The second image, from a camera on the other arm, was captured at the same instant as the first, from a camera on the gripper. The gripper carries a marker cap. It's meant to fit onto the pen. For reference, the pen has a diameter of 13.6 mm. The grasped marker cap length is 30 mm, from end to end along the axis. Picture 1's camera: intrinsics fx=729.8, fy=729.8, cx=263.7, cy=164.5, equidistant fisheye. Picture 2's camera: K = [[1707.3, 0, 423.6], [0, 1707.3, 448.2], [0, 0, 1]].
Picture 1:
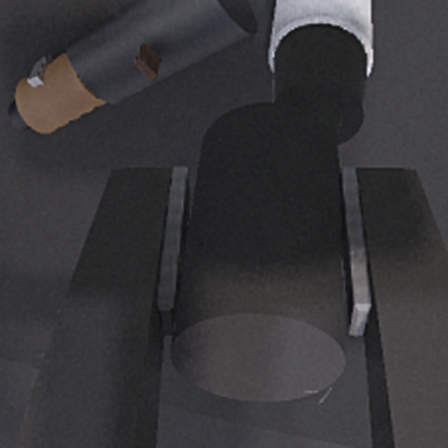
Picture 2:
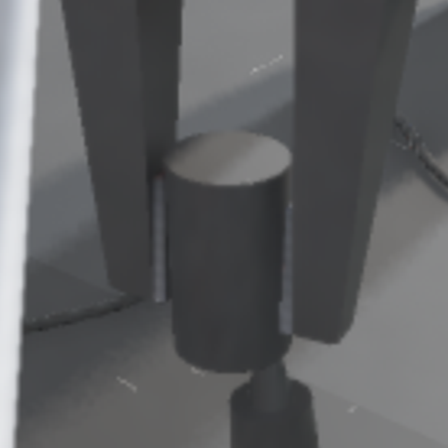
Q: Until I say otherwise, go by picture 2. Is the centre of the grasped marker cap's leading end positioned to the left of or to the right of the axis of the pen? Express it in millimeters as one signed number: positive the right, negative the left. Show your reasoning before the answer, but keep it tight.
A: Leading end at (232,343), pen at (267,354)
Gap along the axis ≈ 0.6 mm
Pushed straight on, it lands at (233,346)
Its miss has a component of 33.7 px to the left
Scale that way ≈ 6.92 px/mm
Offset = 33.7 / 6.92 = 4.9 mm
So: -4.9

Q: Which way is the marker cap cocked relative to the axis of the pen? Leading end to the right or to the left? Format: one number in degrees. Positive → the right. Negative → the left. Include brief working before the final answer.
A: Leading end at (232,343)
20 mm back along its center line: (229,220)
If it were straight, that would be at (221,221)
The difference has a component of 7.9 px to the right
At about 7.24 px/mm, that's 7.9 / 7.24 = 1.1 mm
Its tail end leans asin(1.1 / 20) = 3° that way, so its leading end points to the left
So: -3

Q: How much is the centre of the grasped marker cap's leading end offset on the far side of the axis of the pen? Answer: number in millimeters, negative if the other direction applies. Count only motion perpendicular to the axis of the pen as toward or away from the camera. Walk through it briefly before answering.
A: Picture 2: leading end at (232,343), pen at (267,354)
Picture 1: leading end at (269,154), pen at (315,156)
Let g be the gap along the axis, d the offset away from picture 2's camera, and s the offset to the right in picture 2
s ≈ -4.9 mm
In picture 2 it looks 2.0 mm out along the axis: 0.85 g + 0.53 d + 0.01 s = 2.0
In picture 1 it looks 0.0 mm out along the axis: 0.71 g - 0.64 d - 0.3 s = 0.0
Solving: g = 0.6 mm, d = 2.9 mm
So: +2.9
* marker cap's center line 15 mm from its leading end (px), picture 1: (264,248)
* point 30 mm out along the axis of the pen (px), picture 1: (300,371)
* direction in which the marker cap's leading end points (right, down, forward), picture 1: [0.05, -0.70, 0.72]
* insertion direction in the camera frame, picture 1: [0.09, -0.72, 0.69]
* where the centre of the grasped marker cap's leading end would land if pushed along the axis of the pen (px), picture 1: (270,151)
